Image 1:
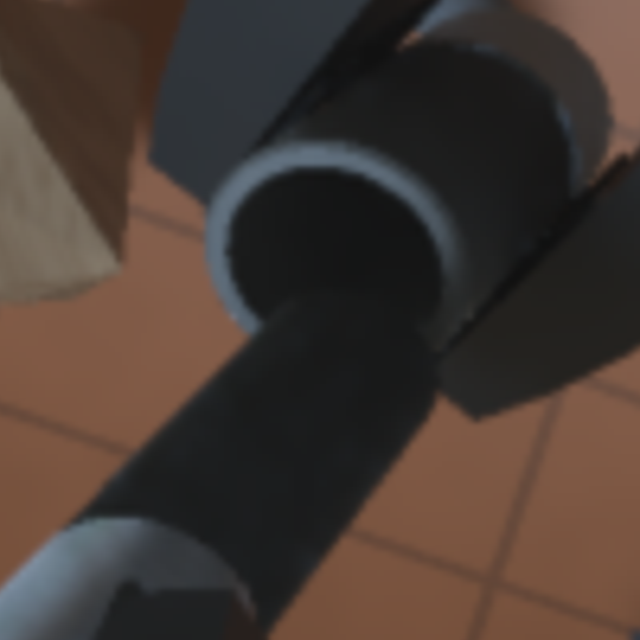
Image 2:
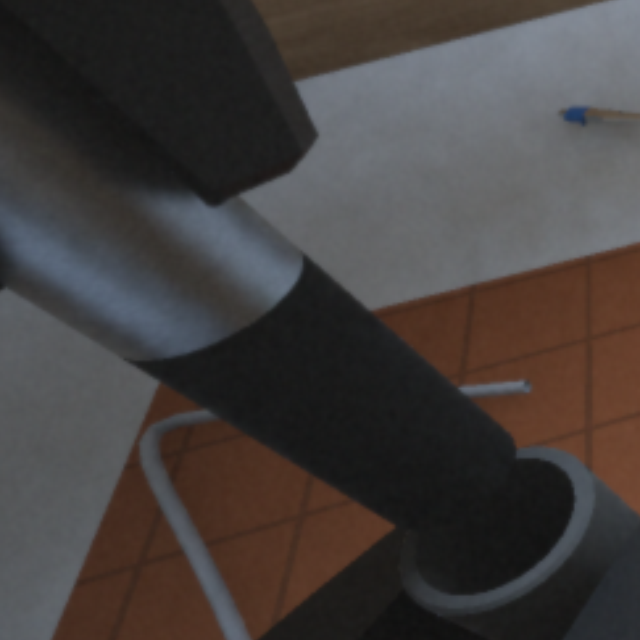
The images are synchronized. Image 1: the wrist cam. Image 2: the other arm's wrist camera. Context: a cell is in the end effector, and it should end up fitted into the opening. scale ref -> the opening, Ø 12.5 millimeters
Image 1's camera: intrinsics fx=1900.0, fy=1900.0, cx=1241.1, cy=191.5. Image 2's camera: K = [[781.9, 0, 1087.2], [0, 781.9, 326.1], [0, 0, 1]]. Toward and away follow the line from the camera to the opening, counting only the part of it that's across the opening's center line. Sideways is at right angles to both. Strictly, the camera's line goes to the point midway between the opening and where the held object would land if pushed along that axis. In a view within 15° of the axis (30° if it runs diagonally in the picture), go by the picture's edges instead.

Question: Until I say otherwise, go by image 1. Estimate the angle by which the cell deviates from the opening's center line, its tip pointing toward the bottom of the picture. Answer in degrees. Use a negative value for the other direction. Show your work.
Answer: Tip at x=351, y=367
20 mm back along its center line: x=181, y=566
If it were straight, that would be at x=176, y=549
The difference has a component of 16.2 px toward the bottom of the picture
At about 21.37 px/mm, that's 16.2 / 21.37 = 0.8 mm
Its back end leans asin(0.8 / 20) = 2° that way, so its tip points toward the top of the picture
Answer: -2
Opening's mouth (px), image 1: x=334, y=265
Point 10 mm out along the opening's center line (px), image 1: x=253, y=339
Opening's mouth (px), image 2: x=497, y=523
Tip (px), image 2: x=453, y=476
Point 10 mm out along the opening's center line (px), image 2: x=417, y=468
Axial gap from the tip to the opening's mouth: 1.4 mm
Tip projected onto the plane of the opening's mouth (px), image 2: x=464, y=484
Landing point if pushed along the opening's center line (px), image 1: x=361, y=356
